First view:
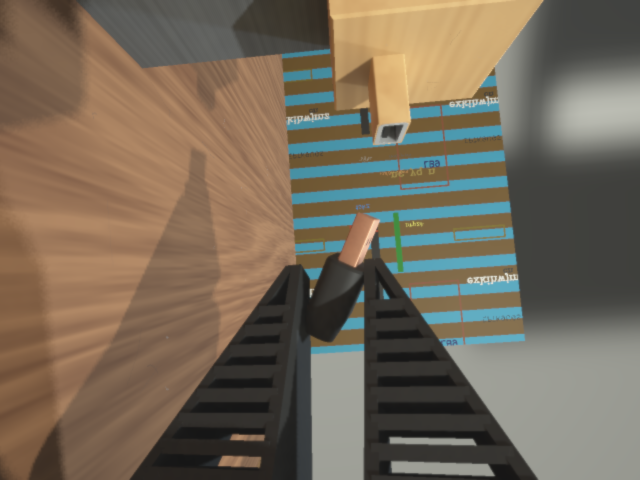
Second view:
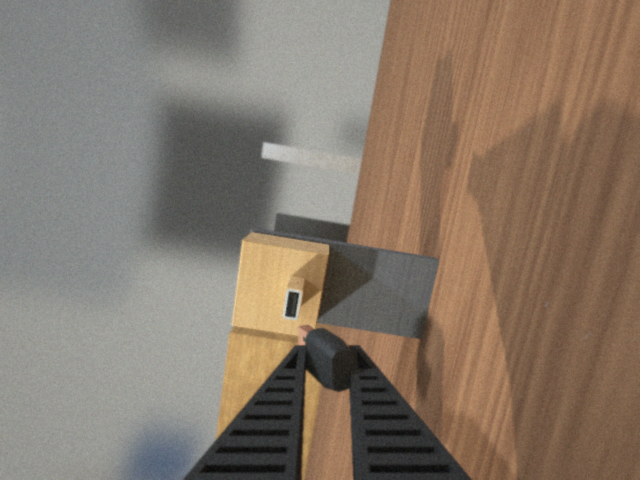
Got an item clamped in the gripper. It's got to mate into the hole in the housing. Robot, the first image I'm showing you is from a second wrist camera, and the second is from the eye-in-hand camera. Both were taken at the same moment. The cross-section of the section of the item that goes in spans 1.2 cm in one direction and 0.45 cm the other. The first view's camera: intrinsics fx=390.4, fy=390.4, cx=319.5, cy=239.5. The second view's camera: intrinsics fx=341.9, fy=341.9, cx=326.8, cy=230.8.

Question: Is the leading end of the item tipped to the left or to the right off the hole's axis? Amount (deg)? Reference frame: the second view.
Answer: 26° left
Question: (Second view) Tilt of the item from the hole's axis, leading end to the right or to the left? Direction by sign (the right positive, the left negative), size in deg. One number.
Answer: -26
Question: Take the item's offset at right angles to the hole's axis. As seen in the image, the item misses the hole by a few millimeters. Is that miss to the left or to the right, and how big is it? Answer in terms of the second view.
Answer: To the right, 8 mm
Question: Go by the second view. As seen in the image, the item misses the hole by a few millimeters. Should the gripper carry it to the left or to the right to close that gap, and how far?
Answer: To the left, 8 mm
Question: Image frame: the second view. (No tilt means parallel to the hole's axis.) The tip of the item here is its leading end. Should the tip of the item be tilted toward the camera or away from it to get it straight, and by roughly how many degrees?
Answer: Toward the camera, 13°
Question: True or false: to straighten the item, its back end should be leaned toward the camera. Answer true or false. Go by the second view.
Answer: false
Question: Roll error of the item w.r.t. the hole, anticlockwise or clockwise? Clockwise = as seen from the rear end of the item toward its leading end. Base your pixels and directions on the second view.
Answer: anticlockwise
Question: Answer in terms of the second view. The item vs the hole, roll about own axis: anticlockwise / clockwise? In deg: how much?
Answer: 10° anticlockwise
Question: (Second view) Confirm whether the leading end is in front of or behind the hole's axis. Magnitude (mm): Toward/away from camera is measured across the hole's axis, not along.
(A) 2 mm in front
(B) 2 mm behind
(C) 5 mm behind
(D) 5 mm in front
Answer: C
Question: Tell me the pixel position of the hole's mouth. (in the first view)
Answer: (390, 134)
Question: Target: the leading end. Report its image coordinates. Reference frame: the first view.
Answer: (369, 216)
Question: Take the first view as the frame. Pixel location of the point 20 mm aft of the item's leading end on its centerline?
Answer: (337, 291)
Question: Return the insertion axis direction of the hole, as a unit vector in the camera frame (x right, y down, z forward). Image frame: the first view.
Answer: [-0.07, -0.99, 0.09]
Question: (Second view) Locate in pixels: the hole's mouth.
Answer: (292, 304)
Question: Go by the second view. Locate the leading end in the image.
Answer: (303, 339)
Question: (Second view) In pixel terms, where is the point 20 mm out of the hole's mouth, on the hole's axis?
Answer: (287, 323)
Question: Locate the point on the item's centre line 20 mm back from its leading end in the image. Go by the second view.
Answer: (327, 358)
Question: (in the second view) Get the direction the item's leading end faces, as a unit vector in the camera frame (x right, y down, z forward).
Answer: [-0.47, -0.04, 0.88]
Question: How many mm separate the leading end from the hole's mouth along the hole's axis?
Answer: 21 mm
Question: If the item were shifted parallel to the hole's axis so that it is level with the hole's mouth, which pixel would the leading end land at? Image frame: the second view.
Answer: (306, 317)
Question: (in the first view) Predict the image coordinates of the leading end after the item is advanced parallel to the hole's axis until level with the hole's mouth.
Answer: (362, 129)
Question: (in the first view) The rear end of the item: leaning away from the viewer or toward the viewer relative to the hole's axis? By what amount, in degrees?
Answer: 9° away
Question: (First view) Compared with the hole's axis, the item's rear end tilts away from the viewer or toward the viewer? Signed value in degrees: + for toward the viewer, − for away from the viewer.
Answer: -9
